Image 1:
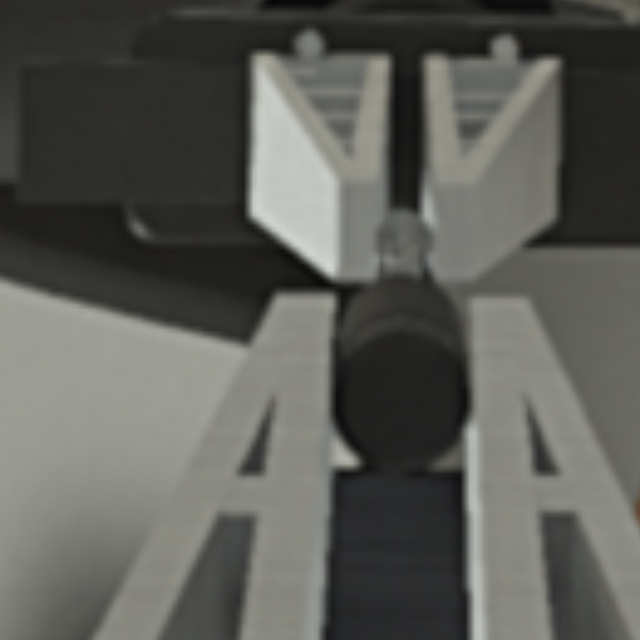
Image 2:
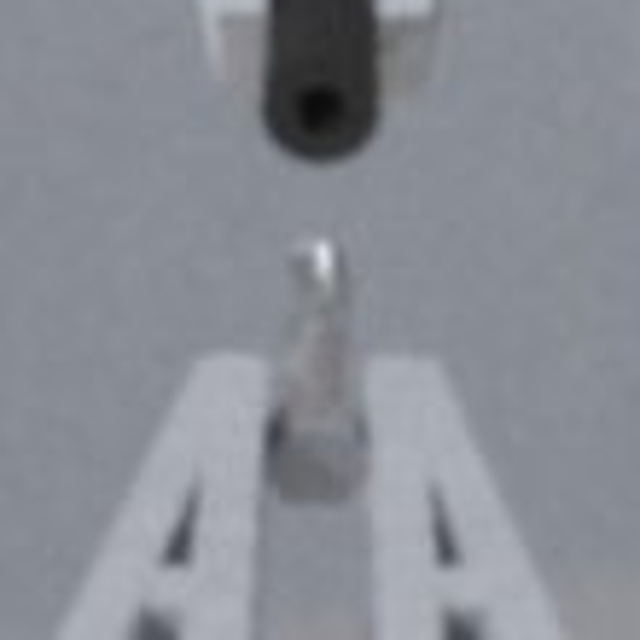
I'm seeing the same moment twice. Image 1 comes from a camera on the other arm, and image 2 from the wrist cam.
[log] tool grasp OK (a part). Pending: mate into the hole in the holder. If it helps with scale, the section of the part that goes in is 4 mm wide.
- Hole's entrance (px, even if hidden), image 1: x=402, y=333
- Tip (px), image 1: x=403, y=278
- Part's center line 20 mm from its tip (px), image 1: x=404, y=245
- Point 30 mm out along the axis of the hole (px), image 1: x=403, y=270
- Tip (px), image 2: x=317, y=264
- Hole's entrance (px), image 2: x=320, y=110
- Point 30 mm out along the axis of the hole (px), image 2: x=317, y=295
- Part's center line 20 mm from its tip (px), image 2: x=316, y=423
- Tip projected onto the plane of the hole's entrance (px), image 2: x=320, y=110
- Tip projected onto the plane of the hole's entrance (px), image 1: x=402, y=332
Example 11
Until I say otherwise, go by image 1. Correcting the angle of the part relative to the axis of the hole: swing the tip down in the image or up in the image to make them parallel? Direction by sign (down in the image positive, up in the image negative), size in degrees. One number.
0
